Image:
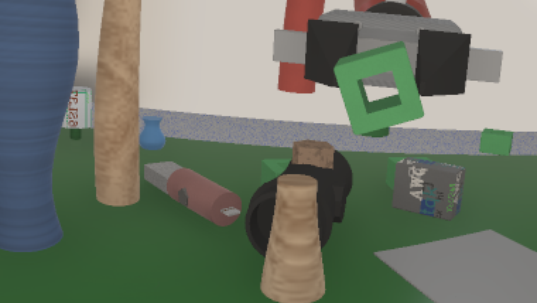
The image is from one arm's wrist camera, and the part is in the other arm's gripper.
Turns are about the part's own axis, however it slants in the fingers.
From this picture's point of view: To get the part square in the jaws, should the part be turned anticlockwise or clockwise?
Clockwise
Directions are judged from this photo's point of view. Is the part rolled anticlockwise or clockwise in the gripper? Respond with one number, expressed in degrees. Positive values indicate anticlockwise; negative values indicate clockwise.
21
